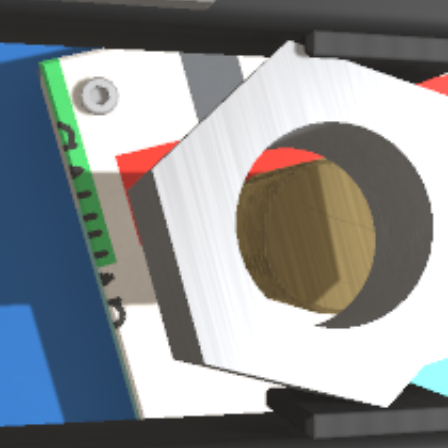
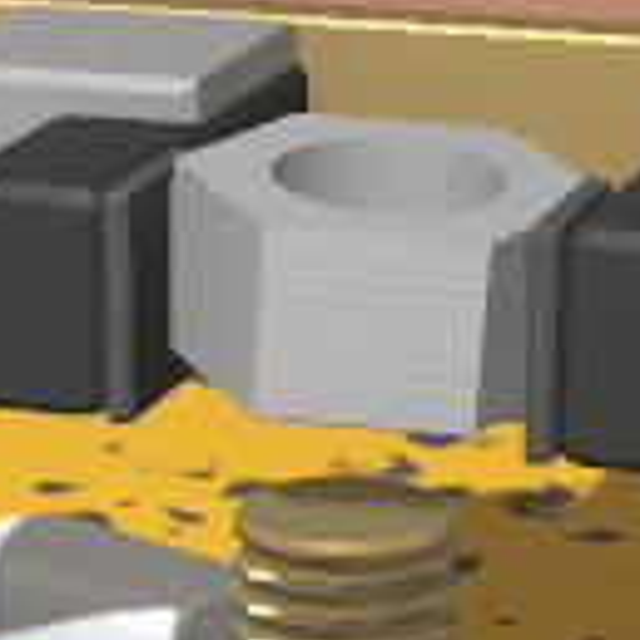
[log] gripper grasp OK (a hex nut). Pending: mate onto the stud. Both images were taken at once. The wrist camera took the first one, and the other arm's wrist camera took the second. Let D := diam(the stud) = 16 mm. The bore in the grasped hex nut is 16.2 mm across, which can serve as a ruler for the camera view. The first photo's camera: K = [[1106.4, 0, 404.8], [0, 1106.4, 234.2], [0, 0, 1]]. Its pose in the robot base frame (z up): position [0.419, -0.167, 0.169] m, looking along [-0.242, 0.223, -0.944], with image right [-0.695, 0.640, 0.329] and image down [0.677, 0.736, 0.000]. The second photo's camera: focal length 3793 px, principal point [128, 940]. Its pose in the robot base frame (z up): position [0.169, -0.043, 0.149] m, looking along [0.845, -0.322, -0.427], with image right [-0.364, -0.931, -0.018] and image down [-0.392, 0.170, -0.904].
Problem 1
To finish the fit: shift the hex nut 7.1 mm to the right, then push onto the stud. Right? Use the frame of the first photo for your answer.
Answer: No. Swing the hex nut's tail end 3° to the left and 5° toward the bottom of the picture, pivoting on its leading end. Then make that move, and push it straight on.
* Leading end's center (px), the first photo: [290, 238]
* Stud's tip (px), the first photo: [341, 235]
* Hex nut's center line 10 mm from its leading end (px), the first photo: [324, 228]
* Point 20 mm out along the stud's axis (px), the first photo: [409, 235]
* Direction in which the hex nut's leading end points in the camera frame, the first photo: [-0.37, 0.08, 0.93]
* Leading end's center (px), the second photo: [374, 363]
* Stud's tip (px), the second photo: [344, 508]
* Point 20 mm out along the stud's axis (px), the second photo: [346, 225]
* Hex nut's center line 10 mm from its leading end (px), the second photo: [385, 226]
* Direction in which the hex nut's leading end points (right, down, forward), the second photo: [-0.04, 0.87, 0.49]
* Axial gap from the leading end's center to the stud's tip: 8.3 mm
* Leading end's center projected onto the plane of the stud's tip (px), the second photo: [373, 477]
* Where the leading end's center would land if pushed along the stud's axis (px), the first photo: [270, 237]
